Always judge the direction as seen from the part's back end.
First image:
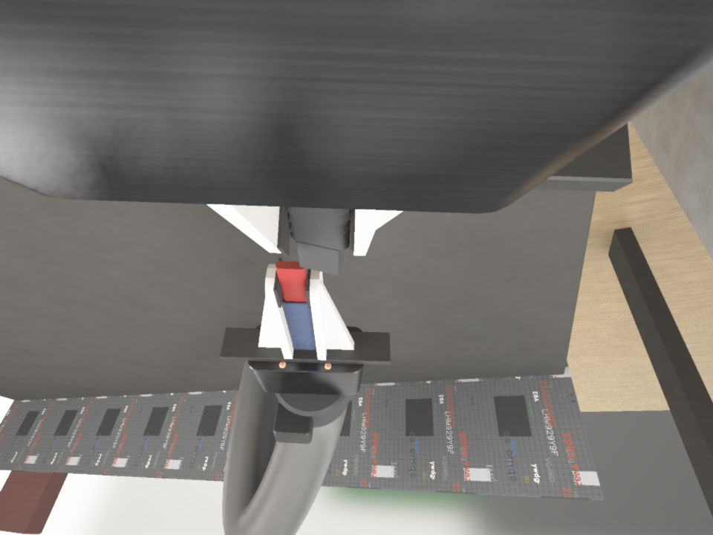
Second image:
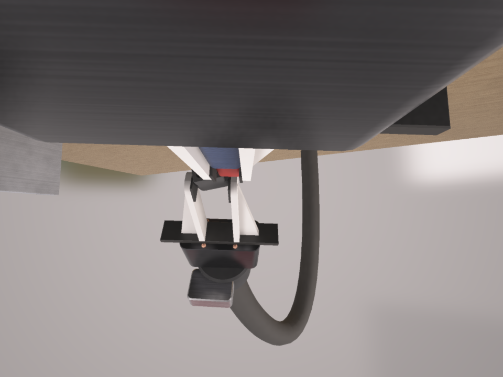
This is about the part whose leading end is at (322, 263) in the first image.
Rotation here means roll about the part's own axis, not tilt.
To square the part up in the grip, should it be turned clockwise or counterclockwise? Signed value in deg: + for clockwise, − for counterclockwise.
-13
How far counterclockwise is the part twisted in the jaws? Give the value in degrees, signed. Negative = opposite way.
-13
